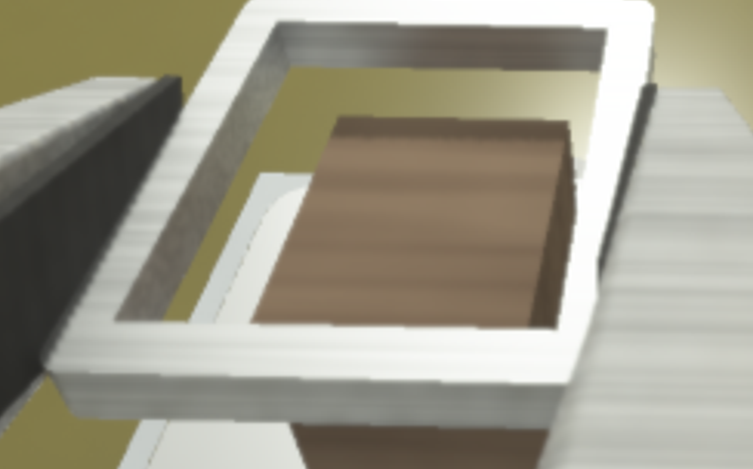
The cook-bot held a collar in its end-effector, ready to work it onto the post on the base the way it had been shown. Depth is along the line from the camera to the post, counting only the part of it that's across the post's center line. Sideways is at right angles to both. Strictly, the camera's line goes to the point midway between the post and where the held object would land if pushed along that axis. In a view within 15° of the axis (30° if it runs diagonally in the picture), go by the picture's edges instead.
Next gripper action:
It's lined up and straight, so guide it straight on.
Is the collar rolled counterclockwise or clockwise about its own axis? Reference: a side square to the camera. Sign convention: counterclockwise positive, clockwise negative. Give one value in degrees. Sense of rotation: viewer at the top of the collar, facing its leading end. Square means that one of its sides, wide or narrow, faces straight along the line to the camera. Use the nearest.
-25.1
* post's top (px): (423, 212)
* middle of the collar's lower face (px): (408, 201)
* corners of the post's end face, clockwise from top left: (338, 115), (569, 120), (527, 330), (248, 324)
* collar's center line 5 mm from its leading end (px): (399, 162)
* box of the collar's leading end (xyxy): [57, 38, 657, 432]
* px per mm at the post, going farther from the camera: 8.5
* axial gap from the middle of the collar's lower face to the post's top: 1.5 mm
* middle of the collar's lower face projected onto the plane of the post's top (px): (411, 212)
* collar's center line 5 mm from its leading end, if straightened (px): (399, 162)
